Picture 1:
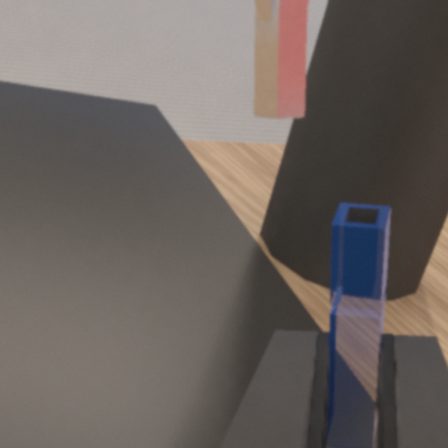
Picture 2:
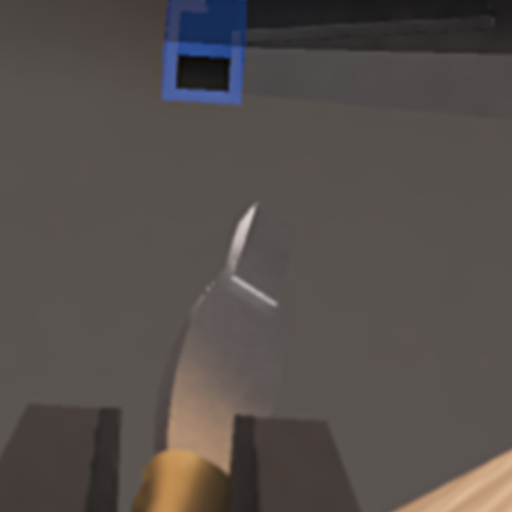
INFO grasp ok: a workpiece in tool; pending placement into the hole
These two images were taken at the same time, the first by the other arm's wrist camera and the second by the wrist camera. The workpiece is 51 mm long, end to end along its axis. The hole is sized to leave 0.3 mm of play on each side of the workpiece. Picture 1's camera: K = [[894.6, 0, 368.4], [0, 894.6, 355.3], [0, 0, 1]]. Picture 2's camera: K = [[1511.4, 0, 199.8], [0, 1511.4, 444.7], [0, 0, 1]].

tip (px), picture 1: [279, 116]
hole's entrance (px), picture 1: [362, 215]
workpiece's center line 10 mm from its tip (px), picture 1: [281, 12]
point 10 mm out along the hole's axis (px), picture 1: [366, 129]
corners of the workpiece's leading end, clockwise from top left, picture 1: [253, 116], [281, 115], [304, 117], [276, 118]
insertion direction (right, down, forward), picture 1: [-0.05, 0.87, 0.48]
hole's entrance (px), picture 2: [203, 73]
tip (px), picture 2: [269, 224]
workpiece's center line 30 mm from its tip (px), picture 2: [204, 434]
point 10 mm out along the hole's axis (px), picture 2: [200, 126]
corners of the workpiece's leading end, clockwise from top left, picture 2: [257, 200], [298, 227], [280, 248], [240, 222]
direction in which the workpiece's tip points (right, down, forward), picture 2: [0.20, -0.65, 0.73]
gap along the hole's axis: 12.4 mm
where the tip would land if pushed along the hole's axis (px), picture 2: [267, 154]
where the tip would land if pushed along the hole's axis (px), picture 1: [279, 231]

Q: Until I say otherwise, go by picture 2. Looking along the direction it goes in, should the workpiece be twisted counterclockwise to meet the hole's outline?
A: Yes.

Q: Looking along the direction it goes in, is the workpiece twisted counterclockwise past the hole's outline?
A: No.

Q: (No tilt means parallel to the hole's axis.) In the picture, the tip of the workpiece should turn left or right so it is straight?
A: left

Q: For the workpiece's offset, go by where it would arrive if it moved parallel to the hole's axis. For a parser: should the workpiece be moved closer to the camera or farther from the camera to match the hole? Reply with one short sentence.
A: It should be moved closer to the camera.

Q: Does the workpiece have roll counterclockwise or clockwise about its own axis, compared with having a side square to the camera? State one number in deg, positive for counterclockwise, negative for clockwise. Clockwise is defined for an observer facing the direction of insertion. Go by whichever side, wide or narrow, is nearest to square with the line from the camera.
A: -19

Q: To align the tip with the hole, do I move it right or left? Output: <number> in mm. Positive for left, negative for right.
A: 6.4

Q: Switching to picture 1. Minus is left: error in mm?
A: -9.2 mm

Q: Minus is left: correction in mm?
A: 9.2 mm
